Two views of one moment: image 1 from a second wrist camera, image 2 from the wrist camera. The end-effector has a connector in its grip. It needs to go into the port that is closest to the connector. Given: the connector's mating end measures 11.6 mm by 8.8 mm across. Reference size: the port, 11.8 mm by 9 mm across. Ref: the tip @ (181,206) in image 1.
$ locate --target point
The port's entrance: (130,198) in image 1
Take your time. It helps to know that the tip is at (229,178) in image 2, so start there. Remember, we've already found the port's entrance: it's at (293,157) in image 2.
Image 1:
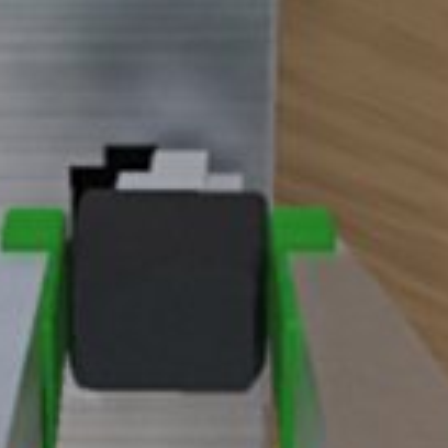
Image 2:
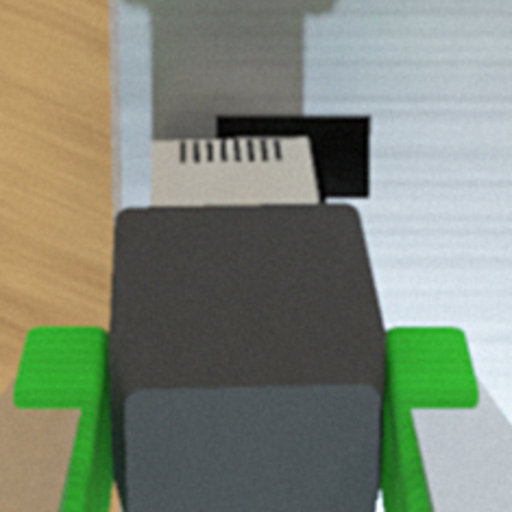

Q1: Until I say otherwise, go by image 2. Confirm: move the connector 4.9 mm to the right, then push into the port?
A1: No. Swing the connector's tail end 2° to the left and 5° nearer to the camera, pivoting on its tip. Then make that move, and push it straight in.
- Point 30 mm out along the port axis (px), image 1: (124,326)
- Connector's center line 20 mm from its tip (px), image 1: (172,269)
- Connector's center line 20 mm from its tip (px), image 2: (240,317)
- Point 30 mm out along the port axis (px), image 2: (305,334)
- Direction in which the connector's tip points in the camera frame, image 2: [-0.05, -0.33, 0.94]
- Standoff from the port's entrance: 3.2 mm
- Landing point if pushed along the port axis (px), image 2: (229,162)
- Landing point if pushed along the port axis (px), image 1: (181,194)
